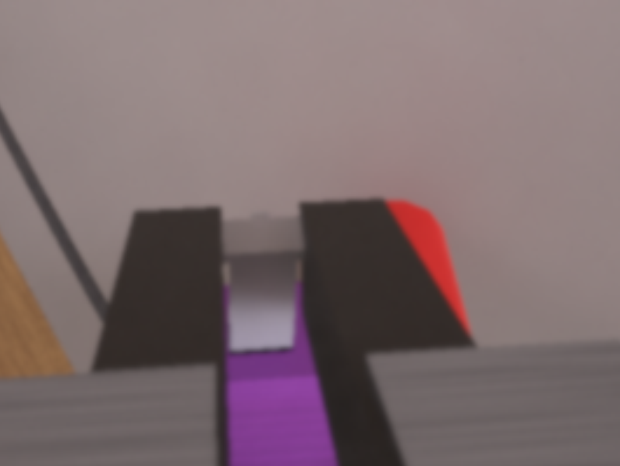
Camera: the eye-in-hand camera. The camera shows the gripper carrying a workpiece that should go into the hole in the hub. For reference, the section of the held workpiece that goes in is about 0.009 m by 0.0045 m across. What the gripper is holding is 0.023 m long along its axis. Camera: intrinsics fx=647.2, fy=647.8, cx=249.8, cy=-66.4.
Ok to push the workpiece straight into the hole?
Yes. It's lined up and straight, so push it straight in.
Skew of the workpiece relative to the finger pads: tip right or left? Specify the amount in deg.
0°
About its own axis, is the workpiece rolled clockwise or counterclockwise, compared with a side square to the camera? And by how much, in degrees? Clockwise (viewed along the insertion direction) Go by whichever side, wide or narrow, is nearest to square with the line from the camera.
counterclockwise, 6°
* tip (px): (260, 333)
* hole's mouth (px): (260, 335)
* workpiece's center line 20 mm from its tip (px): (262, 249)
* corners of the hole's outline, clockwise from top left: (227, 320), (289, 317), (293, 351), (229, 355)
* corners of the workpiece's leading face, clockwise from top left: (229, 320), (288, 316), (292, 347), (230, 351)
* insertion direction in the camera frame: [-0.01, 0.87, 0.49]
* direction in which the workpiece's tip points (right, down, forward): [0.00, 0.87, 0.50]
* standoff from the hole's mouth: 0.8 mm
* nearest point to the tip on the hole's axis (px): (260, 332)
